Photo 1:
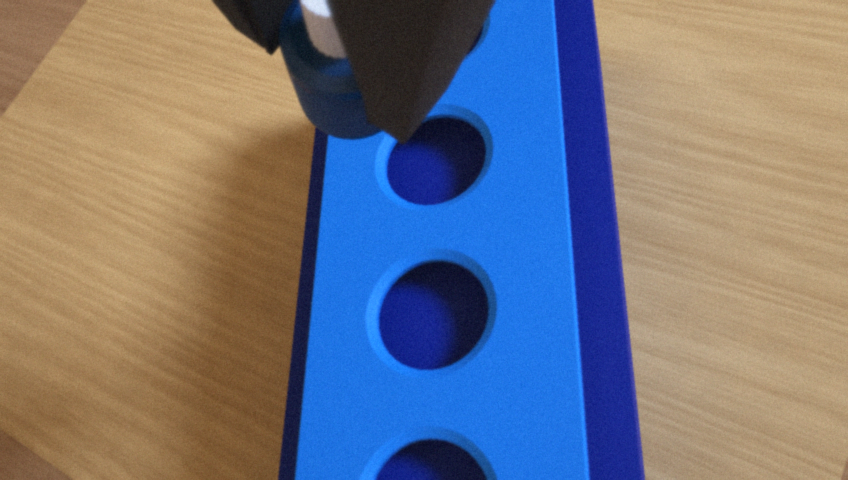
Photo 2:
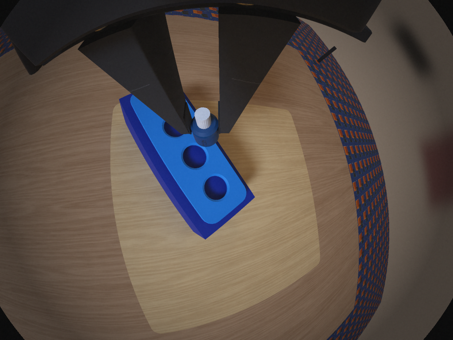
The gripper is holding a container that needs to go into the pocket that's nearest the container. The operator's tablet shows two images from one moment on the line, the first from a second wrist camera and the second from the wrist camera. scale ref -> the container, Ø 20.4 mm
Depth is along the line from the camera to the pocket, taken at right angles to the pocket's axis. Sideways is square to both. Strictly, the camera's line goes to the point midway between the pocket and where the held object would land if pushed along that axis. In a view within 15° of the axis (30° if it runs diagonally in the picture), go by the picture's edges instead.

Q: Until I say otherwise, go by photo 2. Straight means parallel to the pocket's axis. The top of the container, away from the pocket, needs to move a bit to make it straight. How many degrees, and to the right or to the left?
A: 21.6° to the right
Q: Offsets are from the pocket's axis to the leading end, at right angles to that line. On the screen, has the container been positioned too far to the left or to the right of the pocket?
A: It has been positioned too far to the right.
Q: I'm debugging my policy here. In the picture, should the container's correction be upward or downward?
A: Downward
